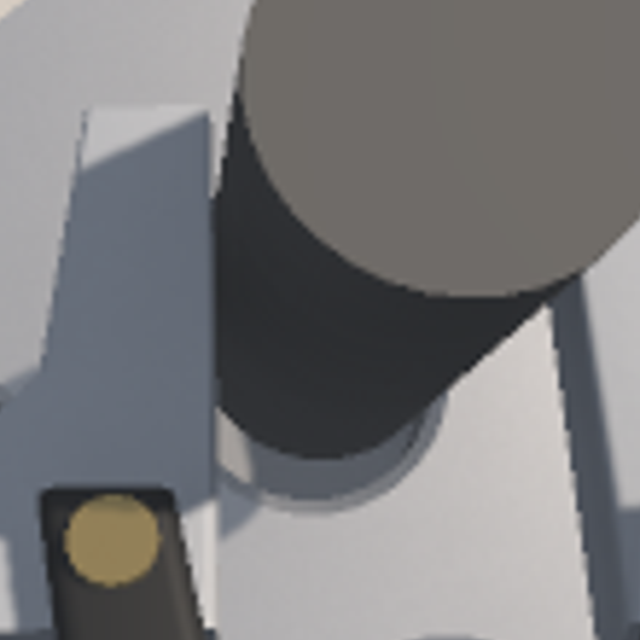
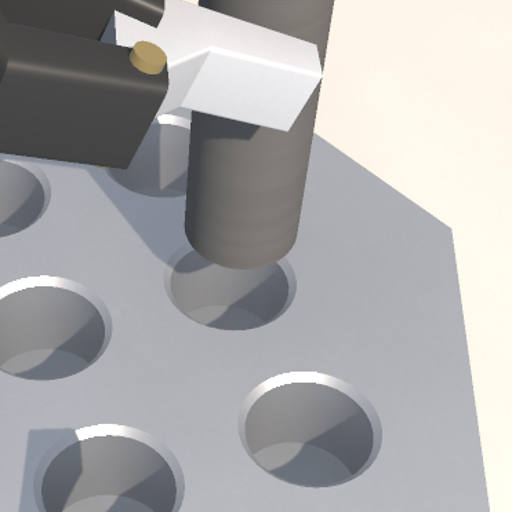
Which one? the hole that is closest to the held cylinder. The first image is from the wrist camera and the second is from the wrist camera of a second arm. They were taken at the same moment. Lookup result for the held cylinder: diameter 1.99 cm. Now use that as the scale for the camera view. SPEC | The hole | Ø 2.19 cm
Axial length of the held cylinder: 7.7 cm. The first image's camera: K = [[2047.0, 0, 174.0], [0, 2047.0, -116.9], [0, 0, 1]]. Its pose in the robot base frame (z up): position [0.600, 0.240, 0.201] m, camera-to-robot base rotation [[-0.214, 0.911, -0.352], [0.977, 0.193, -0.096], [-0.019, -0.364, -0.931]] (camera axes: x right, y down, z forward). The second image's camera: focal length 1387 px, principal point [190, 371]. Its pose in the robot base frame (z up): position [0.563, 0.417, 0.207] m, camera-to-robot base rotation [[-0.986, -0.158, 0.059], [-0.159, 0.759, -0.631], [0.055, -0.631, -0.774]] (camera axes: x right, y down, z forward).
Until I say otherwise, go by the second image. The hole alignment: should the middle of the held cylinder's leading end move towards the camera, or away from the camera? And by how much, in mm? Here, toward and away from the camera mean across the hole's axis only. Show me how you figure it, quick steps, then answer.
Tip at [240, 227], hole at [230, 280]
Gap along the axis ≈ 14.0 mm
Pushed straight in, it lands at [234, 281]
Its miss has a component of 0.5 px towards the camera
Scale that way ≈ 3.98 px/mm
Offset = 0.5 / 3.98 = 0.1 mm
Answer: 0.1 mm away
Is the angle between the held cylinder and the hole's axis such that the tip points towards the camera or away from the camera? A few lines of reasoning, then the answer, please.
If it were straight, the held cylinder would be seen about 45° from end-on
It's seen about 43° from end-on
Its back end leans 45 - 43 = 2° towards the camera, so its tip points away from the camera
Answer: away
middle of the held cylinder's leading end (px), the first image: [318, 331]
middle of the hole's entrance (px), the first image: [308, 367]
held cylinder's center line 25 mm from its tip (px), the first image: [348, 277]
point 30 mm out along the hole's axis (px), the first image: [325, 307]
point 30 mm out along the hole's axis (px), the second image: [244, 157]
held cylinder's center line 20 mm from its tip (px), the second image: [250, 143]
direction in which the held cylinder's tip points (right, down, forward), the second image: [-0.05, 0.60, 0.80]
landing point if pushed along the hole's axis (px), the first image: [310, 357]
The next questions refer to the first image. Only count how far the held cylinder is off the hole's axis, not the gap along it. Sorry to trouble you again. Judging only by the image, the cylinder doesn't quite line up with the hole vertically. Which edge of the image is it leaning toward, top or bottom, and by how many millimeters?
Top, 0.8 mm
